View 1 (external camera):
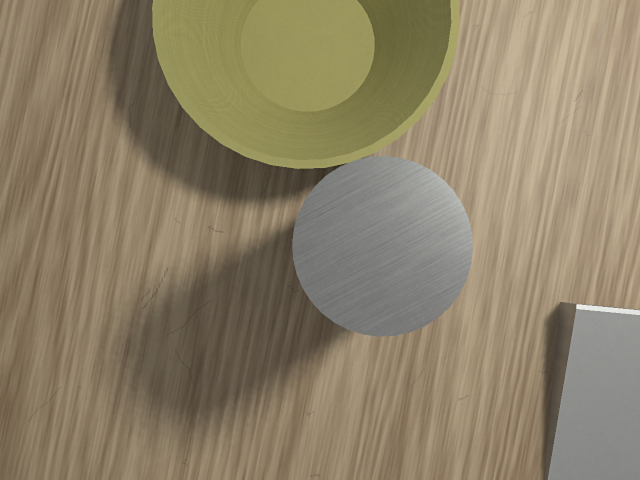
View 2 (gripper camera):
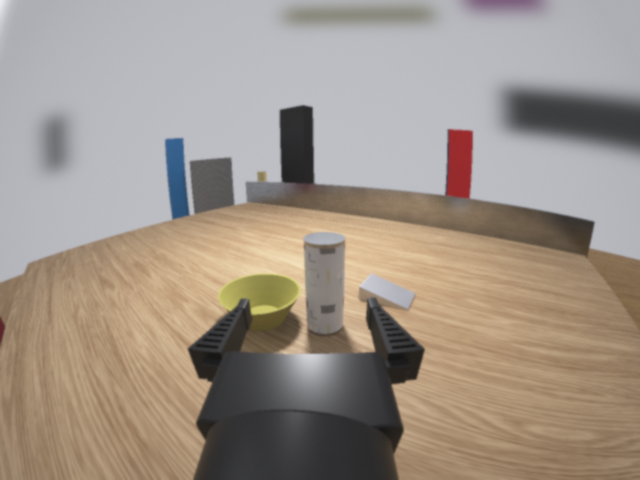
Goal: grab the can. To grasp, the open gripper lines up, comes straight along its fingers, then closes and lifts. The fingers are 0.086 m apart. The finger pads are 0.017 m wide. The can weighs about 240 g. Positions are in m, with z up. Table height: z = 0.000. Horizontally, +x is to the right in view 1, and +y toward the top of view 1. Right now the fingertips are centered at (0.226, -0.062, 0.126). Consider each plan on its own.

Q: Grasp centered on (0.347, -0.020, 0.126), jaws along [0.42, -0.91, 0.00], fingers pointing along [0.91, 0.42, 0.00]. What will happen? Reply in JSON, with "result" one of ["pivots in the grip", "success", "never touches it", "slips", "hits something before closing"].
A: {"result": "slips"}

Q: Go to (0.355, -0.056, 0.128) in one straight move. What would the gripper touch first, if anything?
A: Nothing

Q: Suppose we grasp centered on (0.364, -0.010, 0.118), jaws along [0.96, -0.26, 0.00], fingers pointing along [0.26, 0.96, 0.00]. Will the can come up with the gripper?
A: Yes.
